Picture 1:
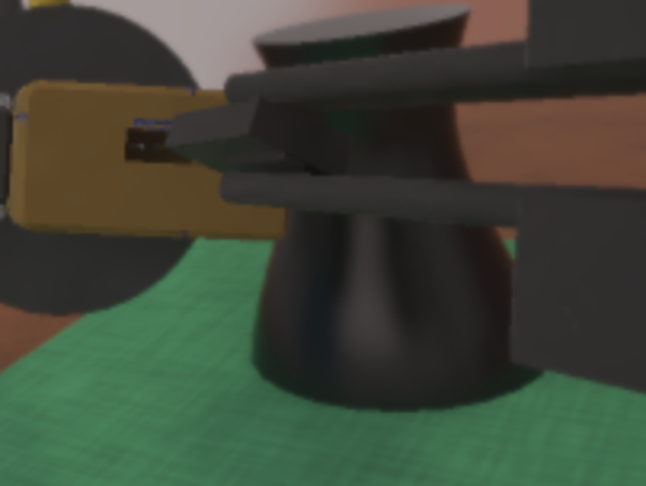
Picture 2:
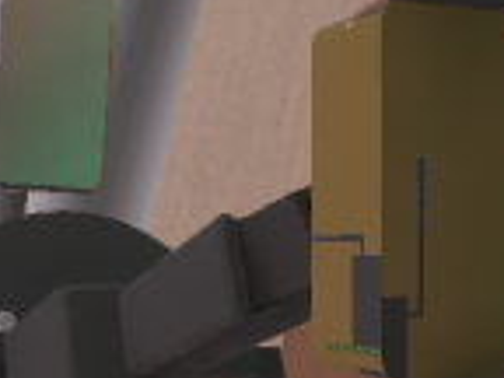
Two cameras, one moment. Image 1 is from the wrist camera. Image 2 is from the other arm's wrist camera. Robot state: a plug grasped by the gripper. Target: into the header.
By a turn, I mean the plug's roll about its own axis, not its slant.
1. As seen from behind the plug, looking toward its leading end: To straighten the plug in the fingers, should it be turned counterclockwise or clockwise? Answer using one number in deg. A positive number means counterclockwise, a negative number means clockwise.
20
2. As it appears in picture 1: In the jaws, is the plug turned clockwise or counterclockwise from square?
clockwise
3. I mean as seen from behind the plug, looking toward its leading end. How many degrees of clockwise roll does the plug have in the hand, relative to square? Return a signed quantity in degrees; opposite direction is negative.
20
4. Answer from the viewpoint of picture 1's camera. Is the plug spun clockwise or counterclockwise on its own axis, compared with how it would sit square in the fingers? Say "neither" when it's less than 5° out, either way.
clockwise
